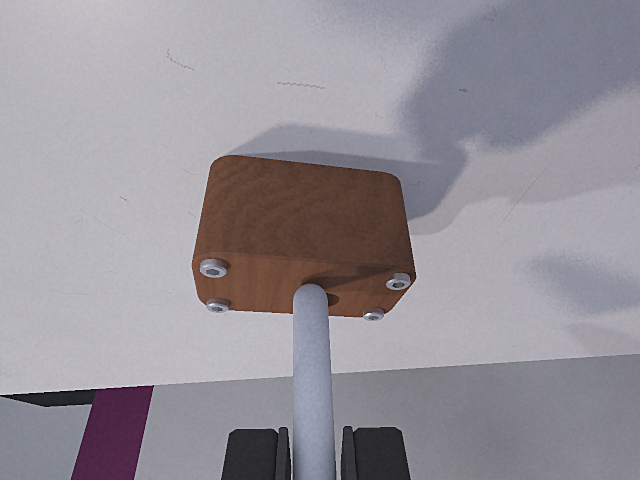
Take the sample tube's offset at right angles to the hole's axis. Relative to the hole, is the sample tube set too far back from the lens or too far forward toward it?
Too far forward toward the lens, 10.2 mm.
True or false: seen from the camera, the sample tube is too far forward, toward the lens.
True
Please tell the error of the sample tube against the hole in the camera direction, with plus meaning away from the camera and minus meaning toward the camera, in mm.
-10.2 mm
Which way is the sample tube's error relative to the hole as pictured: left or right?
Left
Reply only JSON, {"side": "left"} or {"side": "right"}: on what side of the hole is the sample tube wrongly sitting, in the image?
{"side": "left"}
